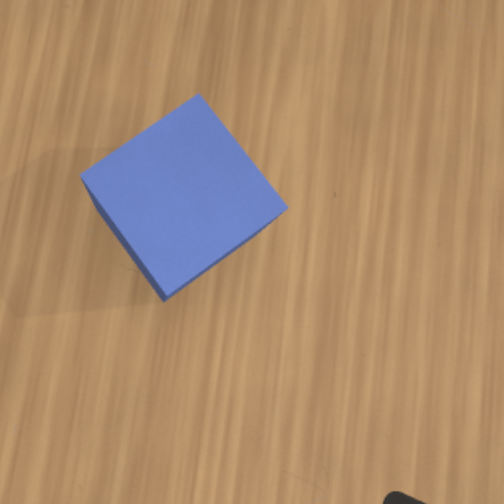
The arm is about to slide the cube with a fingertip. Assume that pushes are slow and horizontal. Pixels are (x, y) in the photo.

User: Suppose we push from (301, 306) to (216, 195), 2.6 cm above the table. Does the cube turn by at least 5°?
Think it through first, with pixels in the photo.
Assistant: In the photo, it goes mostly up.
The center of mass is at (179, 208).
The push's line passes right of the center of mass.
Pushing up, right of the center of mass, turns it counterclockwise.
Answer: Yes.
